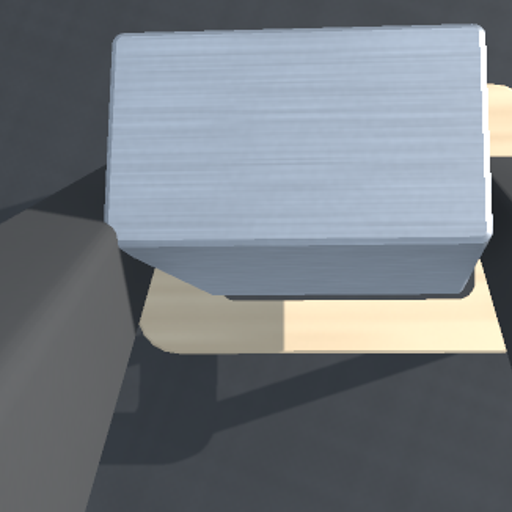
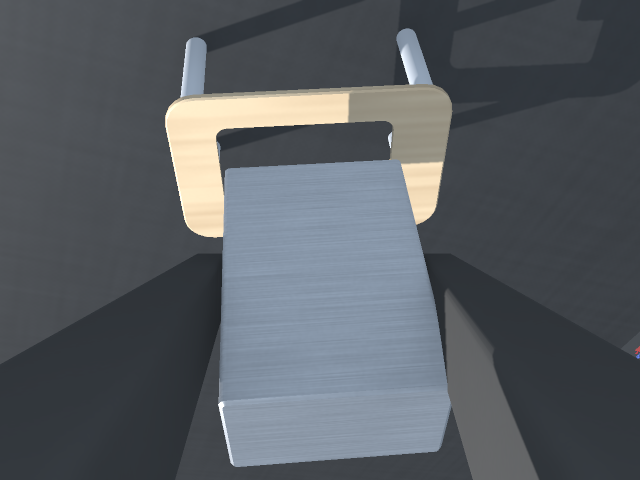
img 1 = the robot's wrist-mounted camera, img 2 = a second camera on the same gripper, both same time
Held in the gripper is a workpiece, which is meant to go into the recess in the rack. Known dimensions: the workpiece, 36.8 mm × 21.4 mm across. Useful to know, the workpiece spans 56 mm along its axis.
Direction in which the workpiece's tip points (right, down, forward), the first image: [0.08, 0.23, 0.97]
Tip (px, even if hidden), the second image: (313, 199)
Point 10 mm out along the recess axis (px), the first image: (341, 211)
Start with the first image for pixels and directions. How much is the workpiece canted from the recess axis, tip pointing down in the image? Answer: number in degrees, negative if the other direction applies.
0
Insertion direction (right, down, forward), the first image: [0.08, 0.23, 0.97]
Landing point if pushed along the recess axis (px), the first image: (340, 233)
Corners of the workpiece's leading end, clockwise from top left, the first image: (214, 154), (455, 150), (460, 290), (211, 291)
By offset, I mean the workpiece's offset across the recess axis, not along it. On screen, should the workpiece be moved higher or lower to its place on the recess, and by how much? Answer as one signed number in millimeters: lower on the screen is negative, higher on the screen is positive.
+2.0 mm
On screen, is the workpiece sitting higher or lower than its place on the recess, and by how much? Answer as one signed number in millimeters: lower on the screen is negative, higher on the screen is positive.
-2.0 mm
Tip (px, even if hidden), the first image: (334, 220)
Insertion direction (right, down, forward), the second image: [-0.08, -0.72, 0.69]
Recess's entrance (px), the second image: (306, 167)
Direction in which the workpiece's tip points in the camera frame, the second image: [-0.08, -0.72, 0.69]
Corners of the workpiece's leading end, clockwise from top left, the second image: (227, 168), (397, 159), (391, 227), (236, 236)
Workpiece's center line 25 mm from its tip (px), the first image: (320, 190)
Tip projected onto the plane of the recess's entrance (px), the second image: (309, 160)
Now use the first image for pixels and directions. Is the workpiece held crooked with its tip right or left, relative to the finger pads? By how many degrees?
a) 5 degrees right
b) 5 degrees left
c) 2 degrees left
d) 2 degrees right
a
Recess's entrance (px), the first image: (345, 221)
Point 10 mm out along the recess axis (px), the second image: (309, 196)
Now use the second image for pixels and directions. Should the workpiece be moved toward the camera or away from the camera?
away from the camera
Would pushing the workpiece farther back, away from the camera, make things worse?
No
